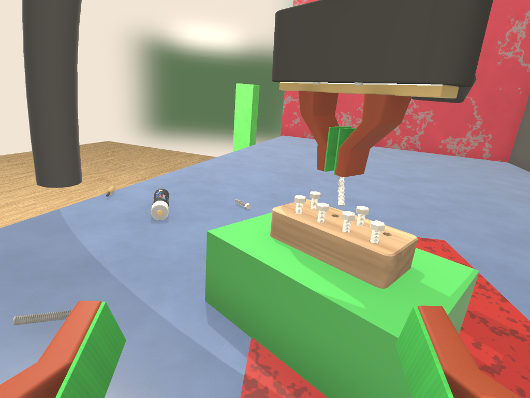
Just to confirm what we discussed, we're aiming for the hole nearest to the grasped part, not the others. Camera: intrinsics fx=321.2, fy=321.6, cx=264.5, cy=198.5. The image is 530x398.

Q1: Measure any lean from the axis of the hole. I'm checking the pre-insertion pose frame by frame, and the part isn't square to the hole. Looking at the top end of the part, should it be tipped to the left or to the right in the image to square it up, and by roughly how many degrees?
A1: To the right, about 9°

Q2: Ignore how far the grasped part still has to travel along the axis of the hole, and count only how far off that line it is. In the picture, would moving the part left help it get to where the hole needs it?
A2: Yes

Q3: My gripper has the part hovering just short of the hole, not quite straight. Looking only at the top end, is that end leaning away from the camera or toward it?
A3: Away from the camera.

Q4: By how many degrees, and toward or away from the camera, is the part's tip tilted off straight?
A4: 12 degrees, toward the camera.

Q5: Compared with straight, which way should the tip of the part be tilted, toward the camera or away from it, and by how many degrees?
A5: Away from the camera, 12°
